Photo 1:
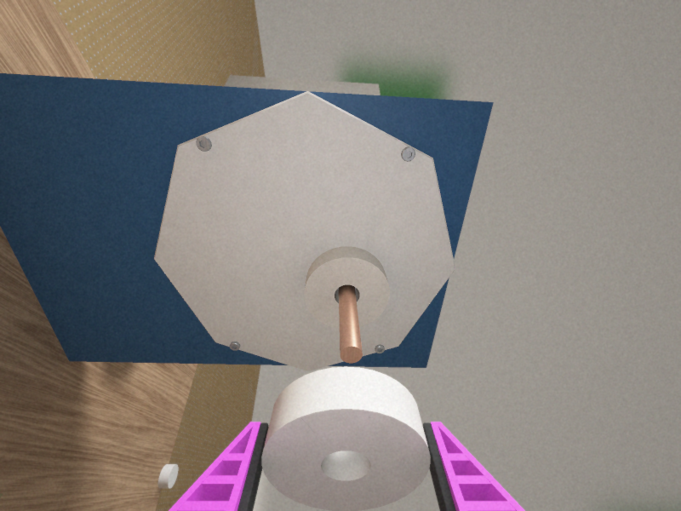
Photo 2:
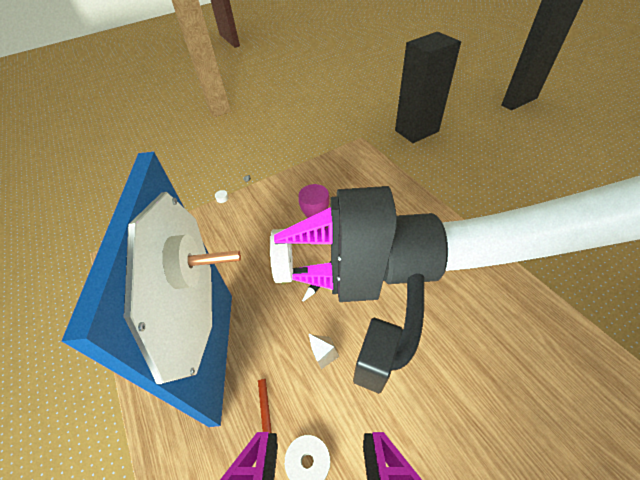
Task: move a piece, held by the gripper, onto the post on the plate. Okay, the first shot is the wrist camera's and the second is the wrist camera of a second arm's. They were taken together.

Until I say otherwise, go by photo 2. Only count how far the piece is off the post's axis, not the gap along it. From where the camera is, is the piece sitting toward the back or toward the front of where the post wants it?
back
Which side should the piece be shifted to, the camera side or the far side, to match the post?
The camera side, 2 mm.
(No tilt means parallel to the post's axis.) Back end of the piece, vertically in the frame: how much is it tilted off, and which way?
2.3°, down
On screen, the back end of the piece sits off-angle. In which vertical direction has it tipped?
Down
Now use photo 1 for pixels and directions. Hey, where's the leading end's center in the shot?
(345, 420)
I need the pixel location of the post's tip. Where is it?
(351, 354)
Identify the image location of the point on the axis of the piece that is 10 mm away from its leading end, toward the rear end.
(345, 451)
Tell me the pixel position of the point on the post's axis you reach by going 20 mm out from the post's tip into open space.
(354, 395)
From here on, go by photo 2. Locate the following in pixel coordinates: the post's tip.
(239, 255)
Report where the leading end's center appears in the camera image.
(274, 256)
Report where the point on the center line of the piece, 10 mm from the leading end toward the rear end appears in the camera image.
(285, 255)
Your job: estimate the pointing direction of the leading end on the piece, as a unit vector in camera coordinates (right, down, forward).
[-1.00, 0.07, 0.01]
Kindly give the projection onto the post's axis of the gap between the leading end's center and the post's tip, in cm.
3.1
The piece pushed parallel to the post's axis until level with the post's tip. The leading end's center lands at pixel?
(240, 259)
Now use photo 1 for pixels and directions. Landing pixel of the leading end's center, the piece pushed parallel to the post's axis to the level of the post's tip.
(342, 351)
